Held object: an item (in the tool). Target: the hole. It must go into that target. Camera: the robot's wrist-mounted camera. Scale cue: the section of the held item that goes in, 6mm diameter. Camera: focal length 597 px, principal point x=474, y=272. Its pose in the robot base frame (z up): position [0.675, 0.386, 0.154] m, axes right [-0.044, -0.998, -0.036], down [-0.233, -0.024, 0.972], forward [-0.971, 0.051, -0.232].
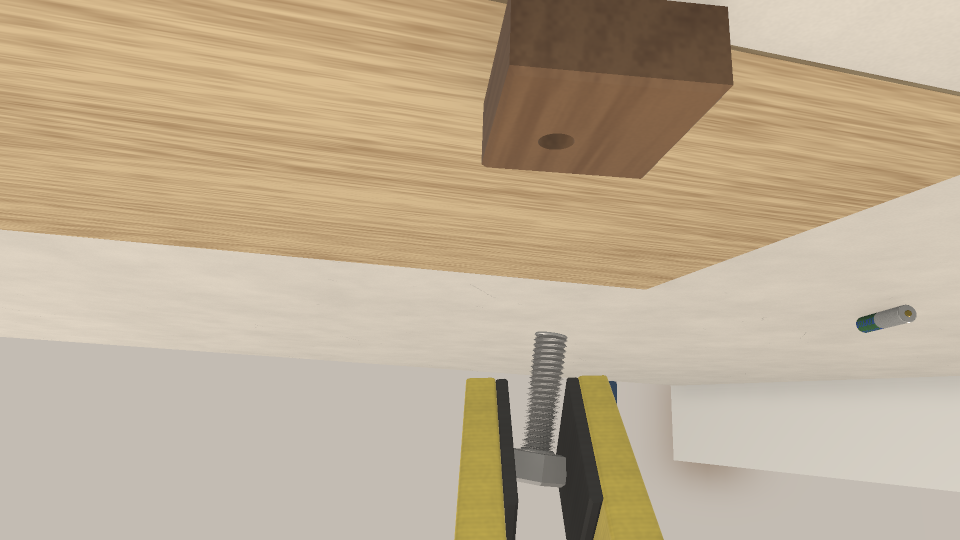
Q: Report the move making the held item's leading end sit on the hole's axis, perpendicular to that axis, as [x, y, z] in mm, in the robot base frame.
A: [-6.4, -1.3, 0.0]

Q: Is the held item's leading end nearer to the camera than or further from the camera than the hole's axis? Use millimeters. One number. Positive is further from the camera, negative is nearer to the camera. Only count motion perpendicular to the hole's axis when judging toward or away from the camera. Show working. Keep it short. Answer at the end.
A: Tip at x=551, y=334, hole at x=556, y=141
Gap along the axis ≈ 40.2 mm
Pushed straight in, it lands at x=552, y=126
Its miss has a component of 15.0 px nearer to the camera
Scale that way ≈ 2.31 px/mm
Offset = 15.0 / 2.31 = 6.5 mm
=> -6.5

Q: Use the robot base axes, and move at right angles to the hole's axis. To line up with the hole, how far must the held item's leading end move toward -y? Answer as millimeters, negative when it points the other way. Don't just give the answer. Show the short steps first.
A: Move to the right ≈ 0.7 mm, along [0.08, -1.00, 0.00]
Move further from the camera ≈ 6.5 mm, along [-1.00, -0.08, 0.00]
y: 0.7 × -1.0 + 6.5 × -0.08 = -1.2 mm
=> +1.2

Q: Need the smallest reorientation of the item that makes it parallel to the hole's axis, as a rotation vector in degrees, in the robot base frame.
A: [6, -1, 0]

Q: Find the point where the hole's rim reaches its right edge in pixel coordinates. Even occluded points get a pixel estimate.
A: x=574, y=141

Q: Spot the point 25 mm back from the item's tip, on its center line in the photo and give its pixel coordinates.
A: x=533, y=481

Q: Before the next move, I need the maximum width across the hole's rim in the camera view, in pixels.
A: 37 px

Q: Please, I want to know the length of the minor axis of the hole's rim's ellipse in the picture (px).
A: 16 px

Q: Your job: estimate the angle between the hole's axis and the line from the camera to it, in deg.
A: 64 deg

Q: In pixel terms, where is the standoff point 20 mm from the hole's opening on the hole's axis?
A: x=555, y=236

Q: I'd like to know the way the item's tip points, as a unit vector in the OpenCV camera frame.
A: [0.15, -0.96, 0.23]

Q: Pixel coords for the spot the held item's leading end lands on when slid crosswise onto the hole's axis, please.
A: x=555, y=339
